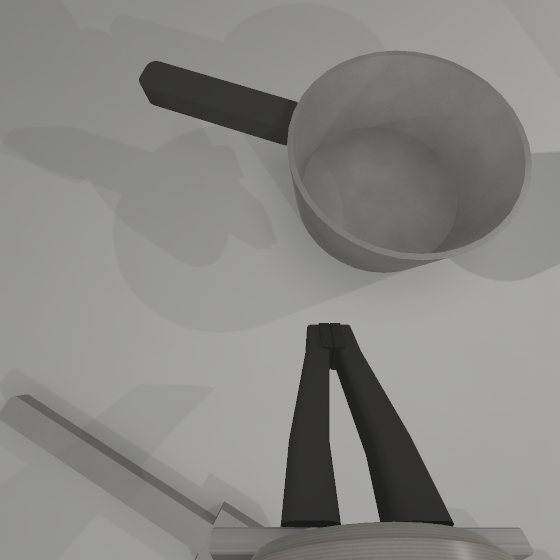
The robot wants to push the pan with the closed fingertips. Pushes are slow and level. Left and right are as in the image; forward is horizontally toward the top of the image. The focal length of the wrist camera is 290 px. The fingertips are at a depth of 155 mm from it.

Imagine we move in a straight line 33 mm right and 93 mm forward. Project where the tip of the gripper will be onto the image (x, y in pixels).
[375, 180]

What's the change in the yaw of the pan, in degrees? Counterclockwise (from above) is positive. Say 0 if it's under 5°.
0
